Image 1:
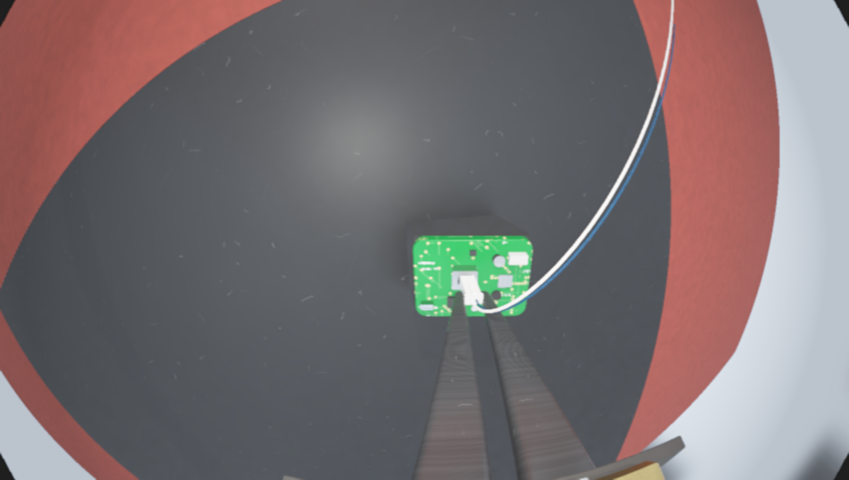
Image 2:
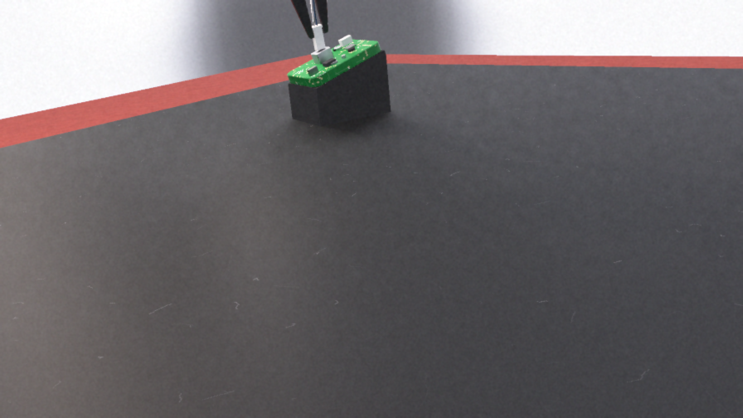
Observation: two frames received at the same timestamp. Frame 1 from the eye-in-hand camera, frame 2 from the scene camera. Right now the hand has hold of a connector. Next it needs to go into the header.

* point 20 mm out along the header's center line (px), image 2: (311, 28)
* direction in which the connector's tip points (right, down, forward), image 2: [0.16, 0.87, 0.46]
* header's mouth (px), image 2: (320, 50)
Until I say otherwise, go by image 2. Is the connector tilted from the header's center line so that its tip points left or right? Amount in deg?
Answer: left, 11°
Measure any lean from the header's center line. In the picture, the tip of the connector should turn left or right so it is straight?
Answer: right
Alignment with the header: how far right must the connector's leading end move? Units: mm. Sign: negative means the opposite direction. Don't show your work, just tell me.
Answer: -0.3
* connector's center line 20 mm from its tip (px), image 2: (315, 26)
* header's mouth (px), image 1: (464, 280)
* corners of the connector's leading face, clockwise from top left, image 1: (460, 276), (473, 275), (473, 282), (459, 283)
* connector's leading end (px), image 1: (466, 279)
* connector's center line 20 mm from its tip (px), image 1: (473, 299)
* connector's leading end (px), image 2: (320, 49)
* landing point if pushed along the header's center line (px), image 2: (320, 50)
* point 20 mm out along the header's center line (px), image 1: (466, 298)
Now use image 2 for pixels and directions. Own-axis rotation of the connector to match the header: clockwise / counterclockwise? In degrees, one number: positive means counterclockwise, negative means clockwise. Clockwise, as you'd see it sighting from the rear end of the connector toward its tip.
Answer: 2
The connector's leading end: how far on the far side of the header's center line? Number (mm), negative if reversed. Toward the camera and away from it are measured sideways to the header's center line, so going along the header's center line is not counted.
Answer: 1.7
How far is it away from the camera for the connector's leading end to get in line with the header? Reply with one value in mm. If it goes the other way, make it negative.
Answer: -1.7
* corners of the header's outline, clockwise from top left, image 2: (315, 52), (322, 48), (325, 48), (318, 52)
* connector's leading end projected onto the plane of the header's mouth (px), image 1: (466, 278)
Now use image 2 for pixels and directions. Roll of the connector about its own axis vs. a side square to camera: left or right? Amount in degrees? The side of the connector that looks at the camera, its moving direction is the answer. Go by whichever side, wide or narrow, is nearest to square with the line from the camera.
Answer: Unclear from this view: somewhere between 12° left and 39° right. I'd look again from closer, or from another side.
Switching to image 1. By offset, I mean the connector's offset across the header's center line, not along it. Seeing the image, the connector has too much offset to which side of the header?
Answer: The right
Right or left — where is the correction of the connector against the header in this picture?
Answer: Left
